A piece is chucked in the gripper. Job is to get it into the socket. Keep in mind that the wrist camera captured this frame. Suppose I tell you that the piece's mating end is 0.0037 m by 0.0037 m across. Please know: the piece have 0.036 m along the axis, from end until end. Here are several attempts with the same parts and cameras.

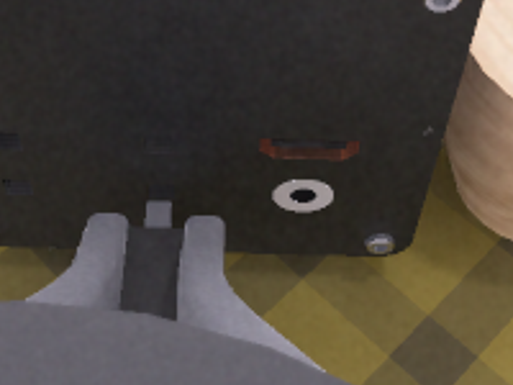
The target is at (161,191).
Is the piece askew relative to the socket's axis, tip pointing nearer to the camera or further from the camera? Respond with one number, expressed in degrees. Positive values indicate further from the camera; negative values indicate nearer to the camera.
0.0
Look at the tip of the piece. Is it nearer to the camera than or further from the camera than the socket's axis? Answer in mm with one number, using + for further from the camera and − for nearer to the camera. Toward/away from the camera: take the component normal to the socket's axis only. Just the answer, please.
0
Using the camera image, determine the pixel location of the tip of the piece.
(159,207)
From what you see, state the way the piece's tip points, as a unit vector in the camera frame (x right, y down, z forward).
[0.01, -0.76, 0.65]

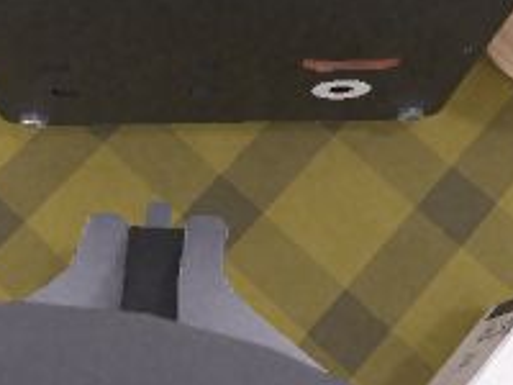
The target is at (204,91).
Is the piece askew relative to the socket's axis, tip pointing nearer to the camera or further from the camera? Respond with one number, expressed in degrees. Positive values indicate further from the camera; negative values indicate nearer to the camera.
20.1
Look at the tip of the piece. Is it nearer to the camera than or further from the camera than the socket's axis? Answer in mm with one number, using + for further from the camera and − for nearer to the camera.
-1
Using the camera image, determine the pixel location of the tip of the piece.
(159,207)
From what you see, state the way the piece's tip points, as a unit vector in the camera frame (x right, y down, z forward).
[0.01, -0.76, 0.65]

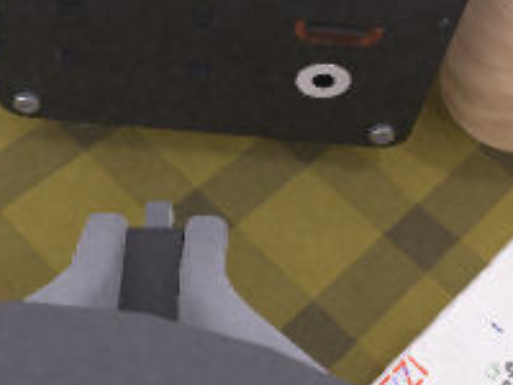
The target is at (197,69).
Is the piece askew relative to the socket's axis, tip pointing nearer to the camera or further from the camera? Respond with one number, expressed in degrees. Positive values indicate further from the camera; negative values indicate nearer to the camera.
0.0
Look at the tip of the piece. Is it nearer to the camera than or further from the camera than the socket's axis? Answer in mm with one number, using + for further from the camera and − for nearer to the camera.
-2
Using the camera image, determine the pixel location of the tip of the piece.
(159,207)
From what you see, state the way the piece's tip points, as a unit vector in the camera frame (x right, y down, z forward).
[0.01, -0.76, 0.65]

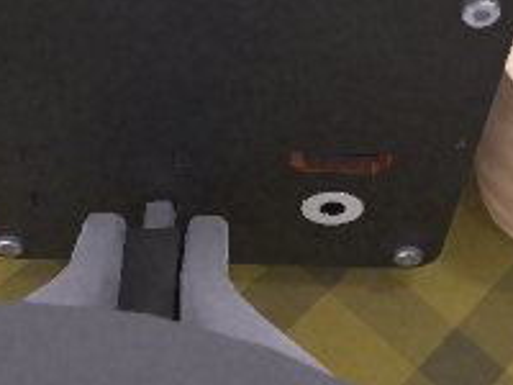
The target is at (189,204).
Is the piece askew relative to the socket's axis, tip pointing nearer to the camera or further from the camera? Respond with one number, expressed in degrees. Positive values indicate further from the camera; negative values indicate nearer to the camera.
-1.4
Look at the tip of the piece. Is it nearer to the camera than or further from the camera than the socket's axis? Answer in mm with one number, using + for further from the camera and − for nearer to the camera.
0
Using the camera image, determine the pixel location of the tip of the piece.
(161,207)
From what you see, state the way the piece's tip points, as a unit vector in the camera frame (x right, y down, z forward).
[0.03, -0.78, 0.63]

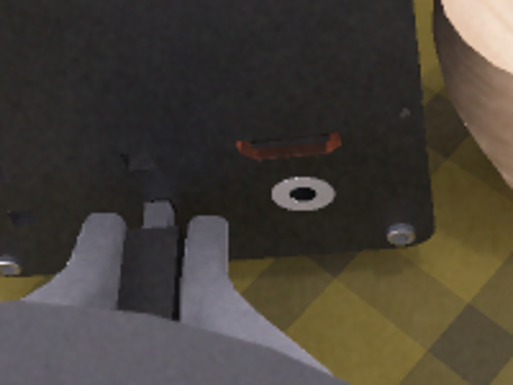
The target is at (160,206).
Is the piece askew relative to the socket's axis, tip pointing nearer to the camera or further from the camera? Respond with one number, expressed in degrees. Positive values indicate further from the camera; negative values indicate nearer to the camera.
-0.3
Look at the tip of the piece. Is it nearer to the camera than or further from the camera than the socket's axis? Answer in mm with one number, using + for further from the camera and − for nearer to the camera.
0
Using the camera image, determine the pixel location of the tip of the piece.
(160,207)
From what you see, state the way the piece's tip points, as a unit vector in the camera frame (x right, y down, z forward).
[0.01, -0.77, 0.64]
